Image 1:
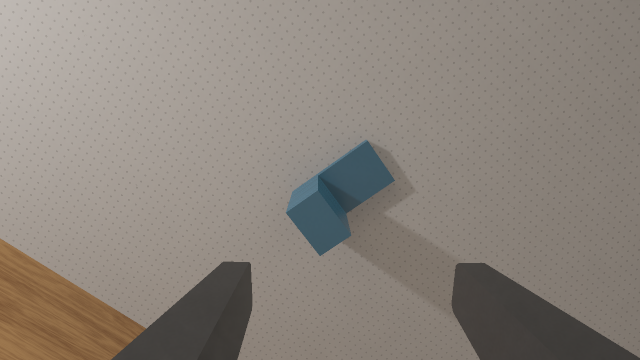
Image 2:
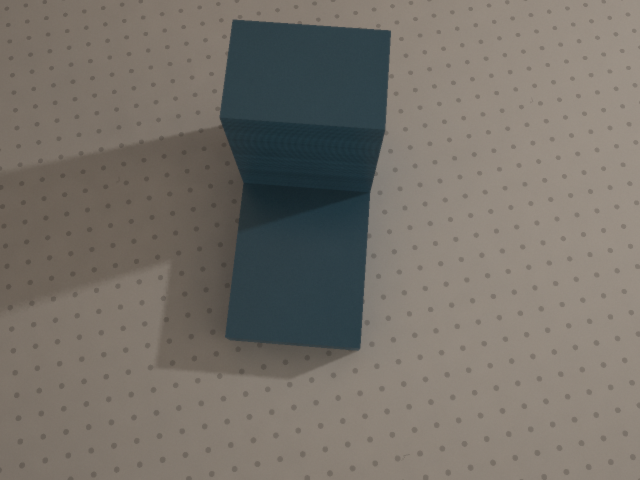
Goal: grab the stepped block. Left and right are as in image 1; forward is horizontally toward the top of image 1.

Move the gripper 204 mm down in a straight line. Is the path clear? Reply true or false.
true
